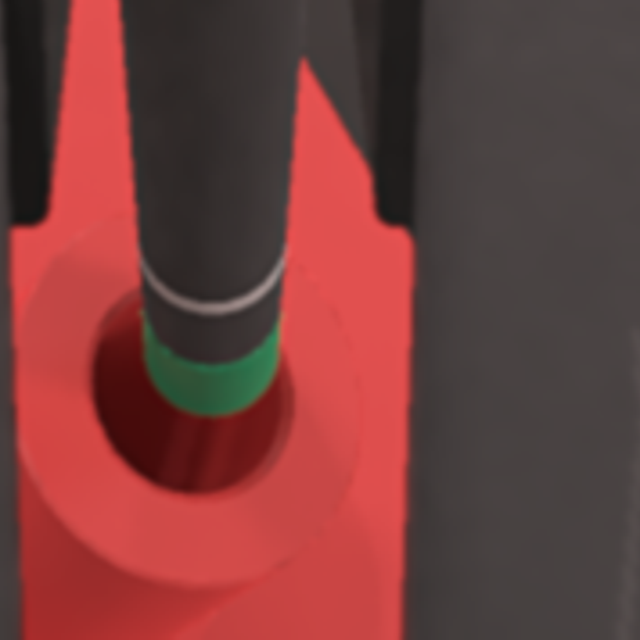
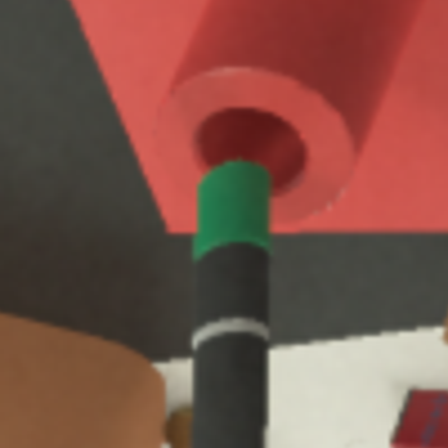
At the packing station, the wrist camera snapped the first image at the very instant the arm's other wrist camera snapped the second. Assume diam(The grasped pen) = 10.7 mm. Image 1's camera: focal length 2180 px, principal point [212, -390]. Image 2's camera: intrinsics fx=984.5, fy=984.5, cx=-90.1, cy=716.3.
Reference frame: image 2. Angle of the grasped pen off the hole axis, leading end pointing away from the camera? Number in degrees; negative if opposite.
1
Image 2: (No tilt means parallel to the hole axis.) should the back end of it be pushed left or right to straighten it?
left
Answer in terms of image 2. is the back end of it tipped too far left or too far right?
right
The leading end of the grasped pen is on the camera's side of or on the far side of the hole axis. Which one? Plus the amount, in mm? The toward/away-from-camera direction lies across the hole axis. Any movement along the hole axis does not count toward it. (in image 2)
1.9 mm to the far side
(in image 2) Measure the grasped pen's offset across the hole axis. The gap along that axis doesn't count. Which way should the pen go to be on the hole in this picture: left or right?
right
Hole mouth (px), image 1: [191, 386]
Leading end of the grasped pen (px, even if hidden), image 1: [212, 351]
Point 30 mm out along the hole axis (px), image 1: [334, 257]
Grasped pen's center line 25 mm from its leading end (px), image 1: [212, 241]
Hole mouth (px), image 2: [249, 155]
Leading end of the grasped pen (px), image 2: [233, 179]
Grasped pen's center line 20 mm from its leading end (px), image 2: [231, 302]
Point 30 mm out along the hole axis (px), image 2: [174, 329]
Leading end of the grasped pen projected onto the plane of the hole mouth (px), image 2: [241, 162]
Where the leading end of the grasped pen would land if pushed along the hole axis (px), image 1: [198, 363]
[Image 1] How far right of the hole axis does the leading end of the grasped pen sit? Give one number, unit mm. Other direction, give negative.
0.7
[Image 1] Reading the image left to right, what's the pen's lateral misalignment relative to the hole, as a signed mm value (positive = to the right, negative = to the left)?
+0.7 mm
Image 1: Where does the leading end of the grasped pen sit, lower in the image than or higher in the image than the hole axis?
Higher
